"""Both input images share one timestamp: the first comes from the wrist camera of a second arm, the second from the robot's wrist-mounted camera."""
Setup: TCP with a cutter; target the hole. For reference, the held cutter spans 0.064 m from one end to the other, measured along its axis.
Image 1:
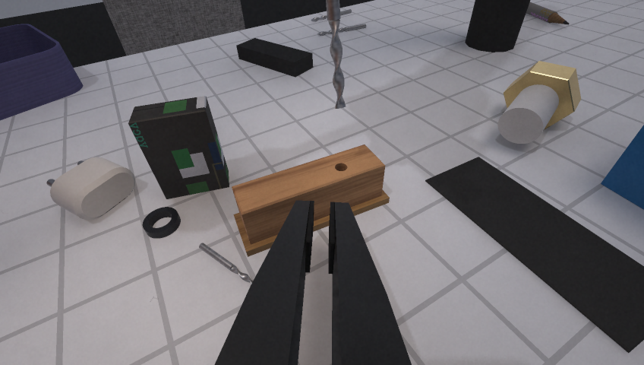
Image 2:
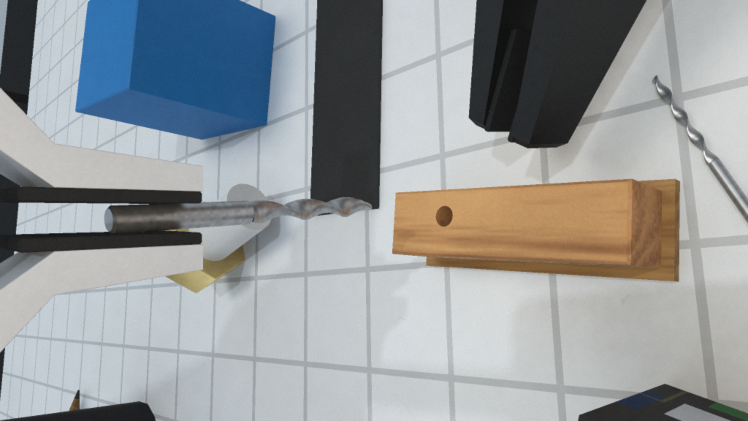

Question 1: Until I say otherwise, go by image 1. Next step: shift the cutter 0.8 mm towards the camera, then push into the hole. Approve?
No. Tilt the cutter's back end 4° right and 8° towards the camera, pivoting on its leading end. Then make that move, and slide it straight in.
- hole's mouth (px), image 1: [341, 167]
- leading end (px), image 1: [340, 107]
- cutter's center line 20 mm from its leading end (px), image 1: [337, 60]
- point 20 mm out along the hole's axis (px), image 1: [341, 134]
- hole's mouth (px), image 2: [444, 216]
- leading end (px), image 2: [365, 206]
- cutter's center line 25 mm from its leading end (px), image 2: [286, 210]
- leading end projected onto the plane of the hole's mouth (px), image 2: [444, 219]
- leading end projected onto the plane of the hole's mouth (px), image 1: [340, 166]
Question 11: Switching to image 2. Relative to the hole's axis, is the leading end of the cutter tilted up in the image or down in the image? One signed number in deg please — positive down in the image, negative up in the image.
-9
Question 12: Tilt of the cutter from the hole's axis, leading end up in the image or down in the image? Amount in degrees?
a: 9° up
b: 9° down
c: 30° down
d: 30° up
a
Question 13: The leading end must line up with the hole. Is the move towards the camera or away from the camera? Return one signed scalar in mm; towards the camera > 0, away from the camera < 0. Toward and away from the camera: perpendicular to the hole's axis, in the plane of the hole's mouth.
-0.2
